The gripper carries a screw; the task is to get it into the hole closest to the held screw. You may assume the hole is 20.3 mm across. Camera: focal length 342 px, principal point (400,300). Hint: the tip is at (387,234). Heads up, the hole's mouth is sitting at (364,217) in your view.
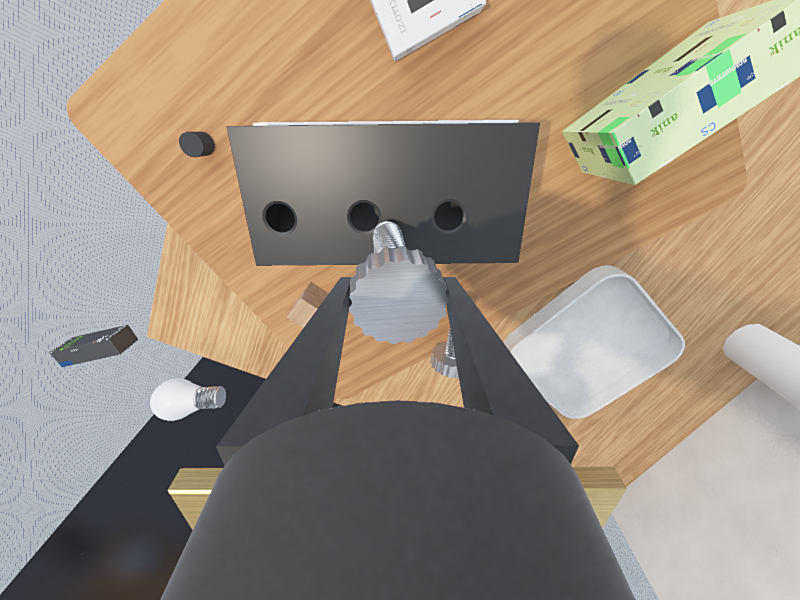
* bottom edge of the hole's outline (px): (365,231)
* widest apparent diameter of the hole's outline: 30 px
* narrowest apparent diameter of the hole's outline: 28 px
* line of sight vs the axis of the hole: 14 degrees
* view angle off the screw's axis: 23 degrees
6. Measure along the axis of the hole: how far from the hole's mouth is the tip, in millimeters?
Unclear when looking along the axis: roughly 0 to 21 mm. A side view would settle it.
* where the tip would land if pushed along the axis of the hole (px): (387,231)
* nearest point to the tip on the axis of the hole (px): (363,220)
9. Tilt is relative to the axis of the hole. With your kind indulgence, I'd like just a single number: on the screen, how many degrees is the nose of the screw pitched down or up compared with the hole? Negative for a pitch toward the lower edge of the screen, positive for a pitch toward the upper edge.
+7°
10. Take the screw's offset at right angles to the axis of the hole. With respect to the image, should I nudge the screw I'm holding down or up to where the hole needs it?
up
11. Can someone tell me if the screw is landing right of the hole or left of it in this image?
It's landing right of it.
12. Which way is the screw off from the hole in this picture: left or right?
right
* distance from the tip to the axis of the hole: 18.8 mm
